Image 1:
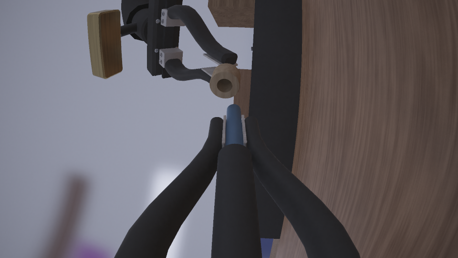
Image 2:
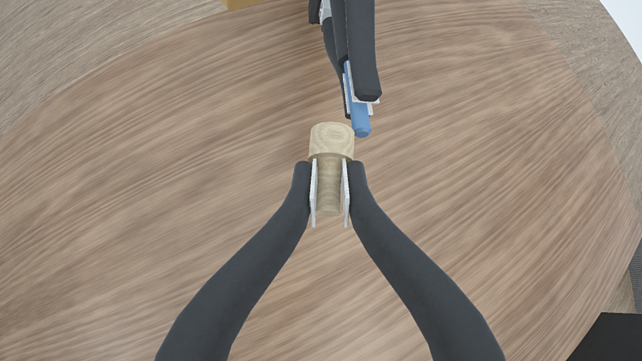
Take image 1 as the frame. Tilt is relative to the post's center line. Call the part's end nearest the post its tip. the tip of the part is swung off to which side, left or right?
left
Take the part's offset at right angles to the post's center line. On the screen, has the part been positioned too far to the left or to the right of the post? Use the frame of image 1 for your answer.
It has been positioned too far to the left.
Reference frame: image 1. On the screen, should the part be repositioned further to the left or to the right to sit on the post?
It should be repositioned further to the right.
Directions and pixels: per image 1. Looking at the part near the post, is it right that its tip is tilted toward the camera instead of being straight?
No
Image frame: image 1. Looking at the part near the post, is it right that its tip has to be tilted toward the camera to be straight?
Yes
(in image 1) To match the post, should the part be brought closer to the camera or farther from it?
Farther
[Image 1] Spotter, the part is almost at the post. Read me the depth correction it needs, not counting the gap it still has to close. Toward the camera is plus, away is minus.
-15 mm
